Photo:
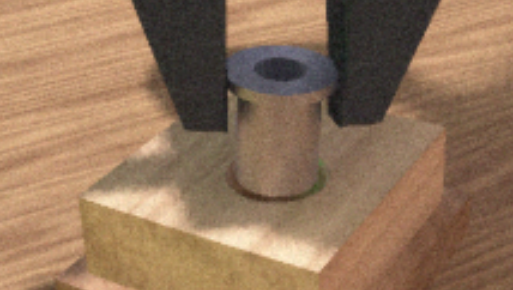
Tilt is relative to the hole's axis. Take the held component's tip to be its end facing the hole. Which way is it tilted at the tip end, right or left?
left
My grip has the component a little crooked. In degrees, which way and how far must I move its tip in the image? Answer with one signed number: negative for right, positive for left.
-3°
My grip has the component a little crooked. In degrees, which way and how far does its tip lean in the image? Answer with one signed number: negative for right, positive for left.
3°
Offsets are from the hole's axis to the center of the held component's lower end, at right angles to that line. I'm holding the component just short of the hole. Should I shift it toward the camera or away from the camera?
I should shift it away from the camera.
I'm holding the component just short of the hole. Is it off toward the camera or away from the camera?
It's off toward the camera.
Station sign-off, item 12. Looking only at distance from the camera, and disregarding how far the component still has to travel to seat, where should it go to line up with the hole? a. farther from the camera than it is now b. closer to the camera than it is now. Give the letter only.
a
